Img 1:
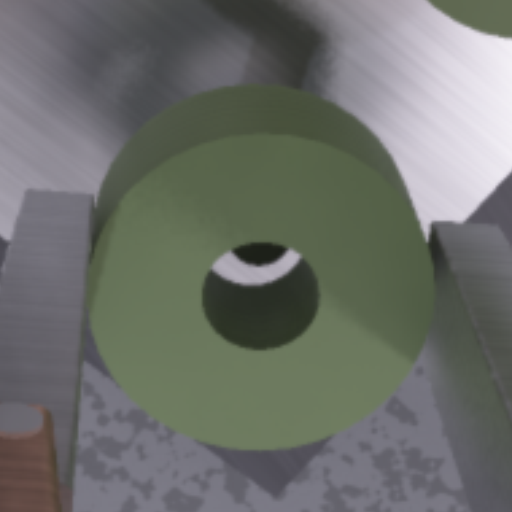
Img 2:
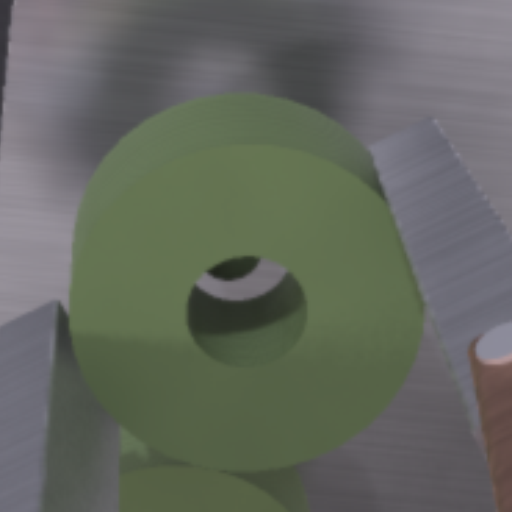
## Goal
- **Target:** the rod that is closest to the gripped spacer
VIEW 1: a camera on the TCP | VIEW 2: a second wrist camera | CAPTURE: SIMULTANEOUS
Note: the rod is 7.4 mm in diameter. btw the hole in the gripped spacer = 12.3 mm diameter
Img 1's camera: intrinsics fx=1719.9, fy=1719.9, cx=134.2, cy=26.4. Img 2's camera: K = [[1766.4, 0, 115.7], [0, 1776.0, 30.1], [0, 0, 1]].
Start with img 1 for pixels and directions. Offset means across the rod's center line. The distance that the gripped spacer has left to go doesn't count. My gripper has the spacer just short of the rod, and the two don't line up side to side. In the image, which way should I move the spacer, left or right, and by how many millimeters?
Right, 0.8 mm

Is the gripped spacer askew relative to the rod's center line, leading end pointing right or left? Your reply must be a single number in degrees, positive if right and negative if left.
0

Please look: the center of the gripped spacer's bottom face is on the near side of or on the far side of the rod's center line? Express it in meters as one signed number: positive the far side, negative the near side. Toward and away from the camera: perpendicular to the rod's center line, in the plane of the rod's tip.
-0.0004
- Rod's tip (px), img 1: (259, 236)
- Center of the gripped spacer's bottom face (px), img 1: (252, 234)
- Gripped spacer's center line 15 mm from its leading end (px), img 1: (260, 293)
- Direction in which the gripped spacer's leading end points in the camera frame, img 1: [0.01, -0.29, 0.96]
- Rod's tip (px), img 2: (228, 249)
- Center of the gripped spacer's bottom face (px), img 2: (237, 248)
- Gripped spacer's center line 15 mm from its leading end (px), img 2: (246, 308)
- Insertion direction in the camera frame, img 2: [0.01, -0.29, 0.96]
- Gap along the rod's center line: 0.0002 m
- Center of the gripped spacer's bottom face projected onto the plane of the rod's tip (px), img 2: (236, 248)
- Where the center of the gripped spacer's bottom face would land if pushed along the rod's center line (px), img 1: (252, 234)

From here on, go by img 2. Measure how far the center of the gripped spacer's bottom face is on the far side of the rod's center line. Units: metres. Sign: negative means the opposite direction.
-0.0001

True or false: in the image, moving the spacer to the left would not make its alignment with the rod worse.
True

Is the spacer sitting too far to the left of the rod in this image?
No
